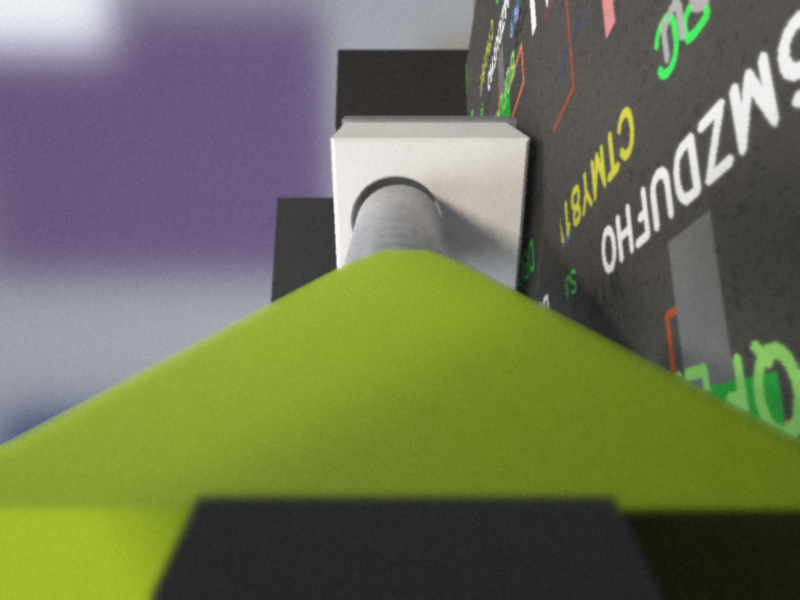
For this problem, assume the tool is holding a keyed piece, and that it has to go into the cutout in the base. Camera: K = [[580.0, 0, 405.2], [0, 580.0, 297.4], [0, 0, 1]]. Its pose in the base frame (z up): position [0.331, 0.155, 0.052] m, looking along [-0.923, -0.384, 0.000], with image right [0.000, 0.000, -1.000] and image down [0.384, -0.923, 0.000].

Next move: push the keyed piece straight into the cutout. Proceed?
Yes. It's lined up and straight, so slide it straight in.

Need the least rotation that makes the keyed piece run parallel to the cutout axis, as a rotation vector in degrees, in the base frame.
[0, 0, 0]

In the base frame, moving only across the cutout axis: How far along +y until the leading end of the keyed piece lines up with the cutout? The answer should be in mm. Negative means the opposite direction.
0
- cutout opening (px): (397, 221)
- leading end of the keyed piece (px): (398, 227)
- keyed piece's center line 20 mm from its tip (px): (398, 242)
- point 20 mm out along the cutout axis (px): (396, 236)
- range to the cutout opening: 23.4 cm
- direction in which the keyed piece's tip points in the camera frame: [0.00, -0.38, 0.92]
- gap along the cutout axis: 8 mm
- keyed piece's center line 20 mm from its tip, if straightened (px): (398, 242)
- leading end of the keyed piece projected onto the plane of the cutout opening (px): (398, 221)
